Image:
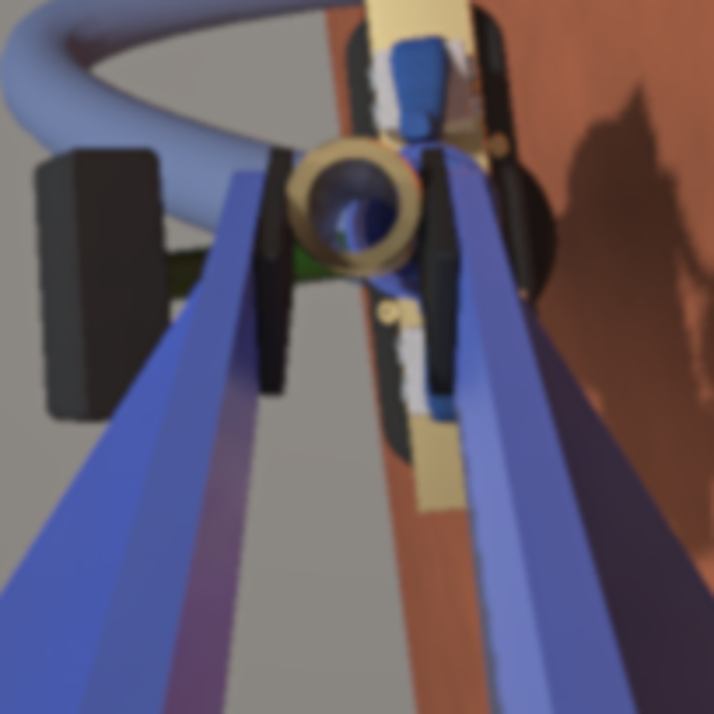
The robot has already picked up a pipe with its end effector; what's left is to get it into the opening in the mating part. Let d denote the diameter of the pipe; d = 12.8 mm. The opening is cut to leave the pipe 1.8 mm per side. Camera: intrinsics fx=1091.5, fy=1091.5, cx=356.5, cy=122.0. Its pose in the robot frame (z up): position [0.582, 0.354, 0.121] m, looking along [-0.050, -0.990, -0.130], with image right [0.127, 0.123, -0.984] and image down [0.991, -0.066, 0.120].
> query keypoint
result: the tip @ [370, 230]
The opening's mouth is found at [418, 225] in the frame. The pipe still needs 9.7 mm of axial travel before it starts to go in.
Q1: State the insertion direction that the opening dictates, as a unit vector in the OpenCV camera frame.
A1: [0.12, 0.03, 0.99]
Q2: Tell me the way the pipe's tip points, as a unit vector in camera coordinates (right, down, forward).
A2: [0.04, 0.15, 0.99]
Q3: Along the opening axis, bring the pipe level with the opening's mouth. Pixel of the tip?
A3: [377, 225]
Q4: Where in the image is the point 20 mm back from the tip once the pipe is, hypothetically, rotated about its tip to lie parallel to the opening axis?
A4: [352, 241]
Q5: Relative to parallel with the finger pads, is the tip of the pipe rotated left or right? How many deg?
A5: Right, 2.5 degrees
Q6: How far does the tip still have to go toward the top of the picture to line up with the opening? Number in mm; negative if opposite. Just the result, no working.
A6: +0.1
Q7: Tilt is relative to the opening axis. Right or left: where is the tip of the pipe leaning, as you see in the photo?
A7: left
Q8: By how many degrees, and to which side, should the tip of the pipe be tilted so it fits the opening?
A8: 4.1° to the right
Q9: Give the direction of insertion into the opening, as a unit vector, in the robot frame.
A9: [0.00, -0.97, -0.24]
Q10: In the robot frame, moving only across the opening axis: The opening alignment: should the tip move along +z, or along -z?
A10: -z
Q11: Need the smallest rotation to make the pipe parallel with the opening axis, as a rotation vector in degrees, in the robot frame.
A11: [5, 1, -6]
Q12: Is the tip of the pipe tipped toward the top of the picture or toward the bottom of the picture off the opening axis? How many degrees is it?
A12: Down, 6.5 degrees
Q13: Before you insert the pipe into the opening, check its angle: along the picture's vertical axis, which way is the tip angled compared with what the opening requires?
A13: Down
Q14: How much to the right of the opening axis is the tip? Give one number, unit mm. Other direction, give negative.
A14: -6.0
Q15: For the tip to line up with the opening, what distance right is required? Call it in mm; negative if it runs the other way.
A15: +6.0
